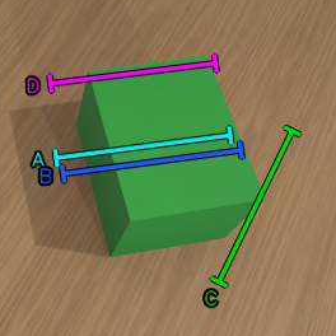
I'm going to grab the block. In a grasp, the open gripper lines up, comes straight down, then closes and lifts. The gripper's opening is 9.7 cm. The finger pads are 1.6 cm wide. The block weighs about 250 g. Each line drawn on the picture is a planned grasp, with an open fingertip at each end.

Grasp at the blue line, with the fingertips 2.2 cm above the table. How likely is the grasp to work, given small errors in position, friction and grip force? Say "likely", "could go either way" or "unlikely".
likely
